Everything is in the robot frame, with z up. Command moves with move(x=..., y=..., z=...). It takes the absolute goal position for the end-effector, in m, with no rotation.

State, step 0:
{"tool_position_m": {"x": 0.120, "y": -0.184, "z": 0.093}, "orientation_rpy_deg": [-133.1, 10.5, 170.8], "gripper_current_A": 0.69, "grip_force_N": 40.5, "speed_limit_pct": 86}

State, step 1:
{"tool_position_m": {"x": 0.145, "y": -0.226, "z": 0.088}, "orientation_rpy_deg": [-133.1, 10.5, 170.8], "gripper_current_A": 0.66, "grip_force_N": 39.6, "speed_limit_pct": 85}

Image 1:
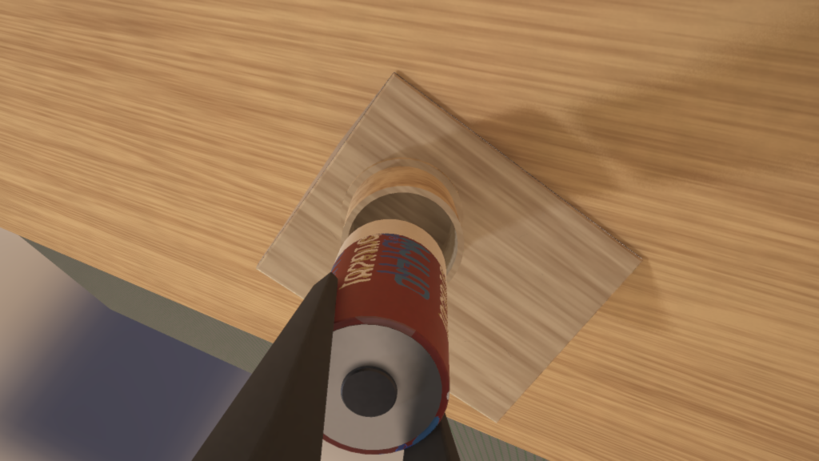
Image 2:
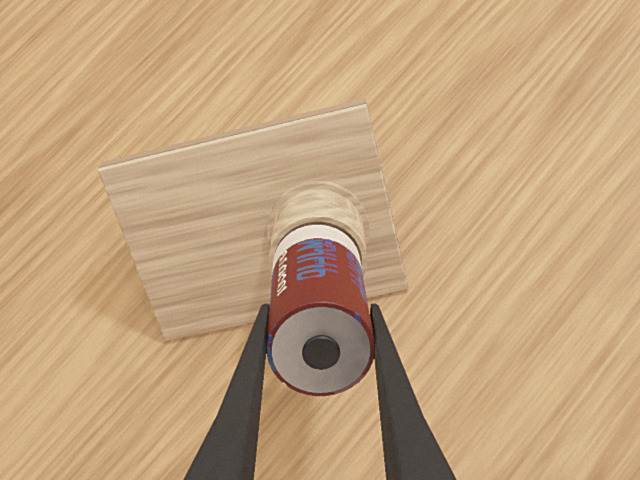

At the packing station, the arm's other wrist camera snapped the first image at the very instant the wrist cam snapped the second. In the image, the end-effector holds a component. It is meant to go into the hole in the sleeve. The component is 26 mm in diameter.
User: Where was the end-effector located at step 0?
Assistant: {"x": 0.120, "y": -0.184, "z": 0.093}
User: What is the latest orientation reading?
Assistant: [-133.1, 10.5, 170.8]
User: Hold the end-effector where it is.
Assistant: move(x=0.145, y=-0.226, z=0.088)
